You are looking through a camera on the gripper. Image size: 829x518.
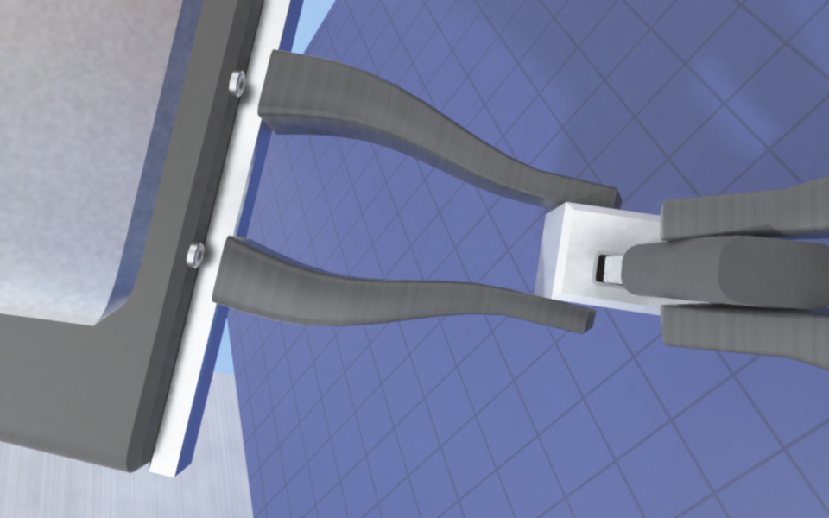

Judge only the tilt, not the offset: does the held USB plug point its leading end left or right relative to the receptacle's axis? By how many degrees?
left, 6°
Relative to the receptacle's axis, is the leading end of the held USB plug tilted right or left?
left
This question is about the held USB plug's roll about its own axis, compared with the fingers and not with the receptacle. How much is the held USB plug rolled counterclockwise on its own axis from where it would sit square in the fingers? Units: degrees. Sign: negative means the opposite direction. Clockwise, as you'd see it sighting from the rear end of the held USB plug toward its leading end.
-5
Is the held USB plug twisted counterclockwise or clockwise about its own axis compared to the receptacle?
counterclockwise
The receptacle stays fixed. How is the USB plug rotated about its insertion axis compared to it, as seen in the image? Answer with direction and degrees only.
counterclockwise 3 degrees
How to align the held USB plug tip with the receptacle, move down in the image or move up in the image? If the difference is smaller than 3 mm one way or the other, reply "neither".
neither
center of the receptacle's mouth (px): (631, 272)
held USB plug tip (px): (638, 272)
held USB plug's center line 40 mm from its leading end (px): (766, 272)
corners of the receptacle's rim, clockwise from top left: (598, 253), (668, 264), (664, 291), (594, 281)
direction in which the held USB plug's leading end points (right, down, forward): [-0.05, 0.02, 1.00]
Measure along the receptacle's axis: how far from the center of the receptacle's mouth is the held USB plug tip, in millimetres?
Can't tell exactly when looking along the axis: probably 0 to 14 mm. A look from the side would help.
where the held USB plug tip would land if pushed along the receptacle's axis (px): (631, 272)
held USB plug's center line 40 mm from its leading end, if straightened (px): (733, 270)
